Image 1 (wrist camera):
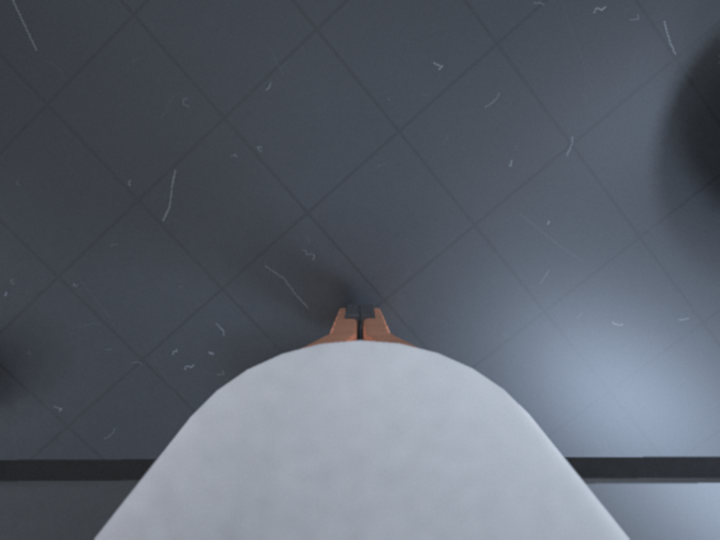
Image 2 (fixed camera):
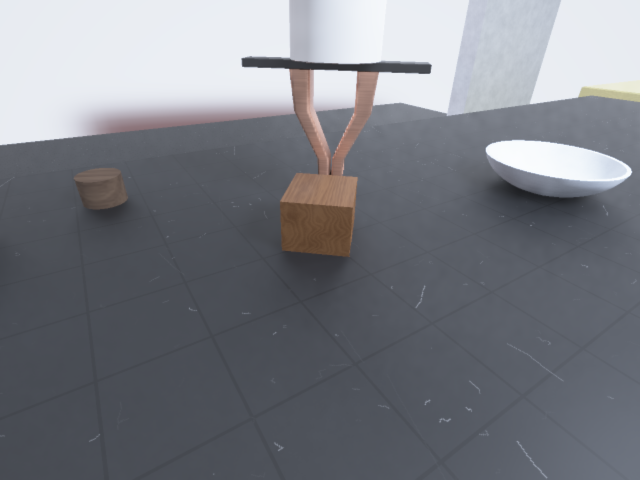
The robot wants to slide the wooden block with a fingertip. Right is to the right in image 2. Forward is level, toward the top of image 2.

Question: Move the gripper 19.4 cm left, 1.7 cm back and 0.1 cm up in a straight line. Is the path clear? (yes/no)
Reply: no
